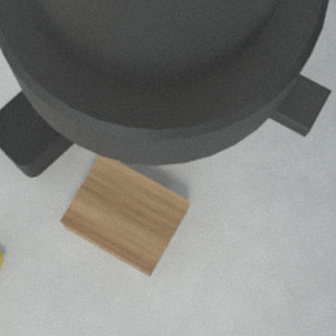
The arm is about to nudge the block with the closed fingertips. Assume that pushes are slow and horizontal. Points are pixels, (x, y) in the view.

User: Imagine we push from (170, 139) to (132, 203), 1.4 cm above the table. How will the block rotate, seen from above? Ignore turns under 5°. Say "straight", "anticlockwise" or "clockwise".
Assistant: straight
